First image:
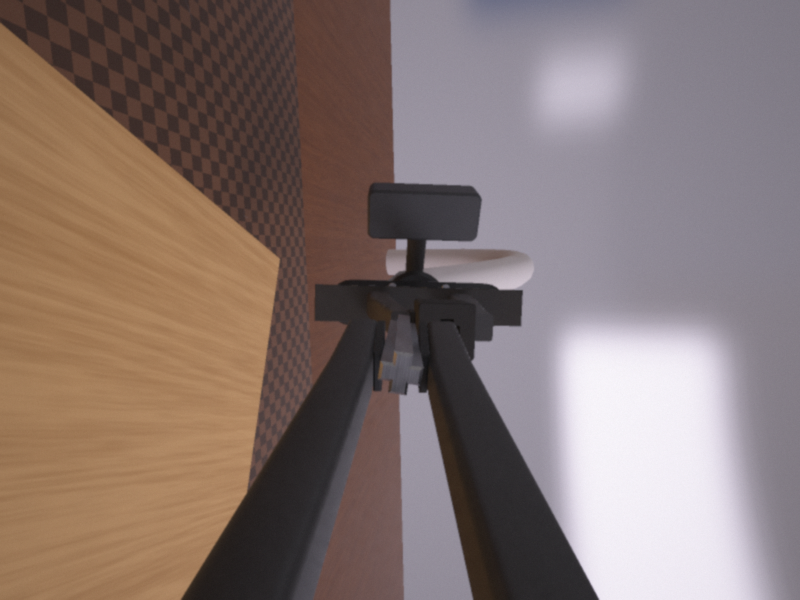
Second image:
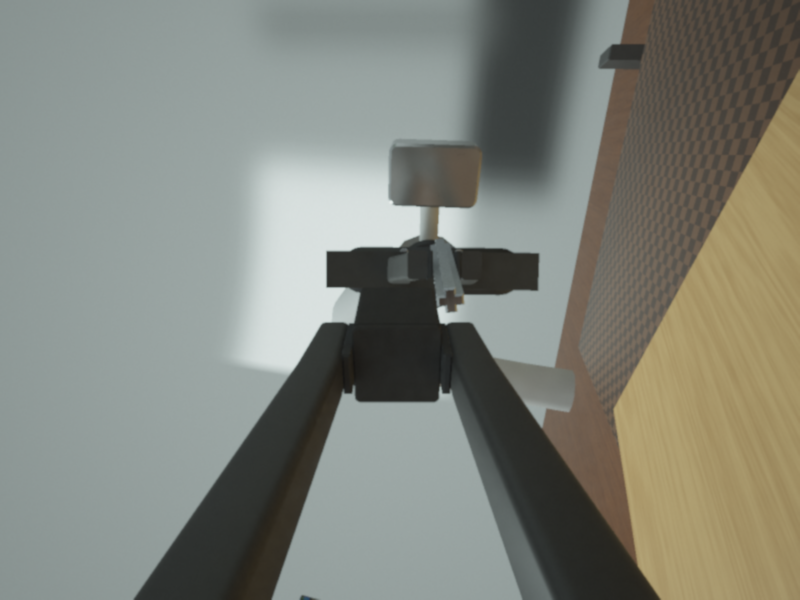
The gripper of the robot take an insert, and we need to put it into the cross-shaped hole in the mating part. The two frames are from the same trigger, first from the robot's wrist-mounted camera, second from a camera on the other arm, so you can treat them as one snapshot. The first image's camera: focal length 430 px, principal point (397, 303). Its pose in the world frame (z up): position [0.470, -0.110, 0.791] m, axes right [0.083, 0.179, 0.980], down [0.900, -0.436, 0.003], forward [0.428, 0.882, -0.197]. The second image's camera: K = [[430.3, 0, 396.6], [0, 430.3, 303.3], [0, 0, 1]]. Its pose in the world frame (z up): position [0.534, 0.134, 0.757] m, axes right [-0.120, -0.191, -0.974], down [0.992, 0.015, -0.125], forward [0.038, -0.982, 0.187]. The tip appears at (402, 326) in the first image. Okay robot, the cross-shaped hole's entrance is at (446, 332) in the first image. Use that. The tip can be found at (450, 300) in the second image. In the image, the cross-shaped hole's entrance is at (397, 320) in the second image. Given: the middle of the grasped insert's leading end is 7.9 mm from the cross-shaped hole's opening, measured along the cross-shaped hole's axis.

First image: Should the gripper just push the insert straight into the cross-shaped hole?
Not yet. Swing the insert's rear end 2° right, pivoting on its tip. Turn it 7° counterclockwise, as seen from its rear end. Shift the insert 15.5 mm right and 2.8 mm toward the bottom of the picture. Then guide it straight in.
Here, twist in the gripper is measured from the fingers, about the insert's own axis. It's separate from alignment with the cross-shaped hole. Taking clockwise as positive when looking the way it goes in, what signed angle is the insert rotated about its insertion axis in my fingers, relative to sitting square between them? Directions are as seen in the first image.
7°
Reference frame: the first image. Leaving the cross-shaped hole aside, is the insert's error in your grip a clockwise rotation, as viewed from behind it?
Yes
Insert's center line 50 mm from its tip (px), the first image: (400, 362)
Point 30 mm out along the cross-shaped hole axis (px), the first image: (462, 346)
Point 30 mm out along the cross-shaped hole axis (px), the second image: (397, 281)
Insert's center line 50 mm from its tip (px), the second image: (441, 254)
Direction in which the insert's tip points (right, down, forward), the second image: [-0.04, 0.38, -0.92]
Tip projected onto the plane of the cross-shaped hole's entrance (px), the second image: (453, 312)
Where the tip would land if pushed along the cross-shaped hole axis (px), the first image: (401, 324)
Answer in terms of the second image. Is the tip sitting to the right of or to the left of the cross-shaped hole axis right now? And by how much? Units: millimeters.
Right, 15.7 mm
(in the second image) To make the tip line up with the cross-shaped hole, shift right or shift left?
Left
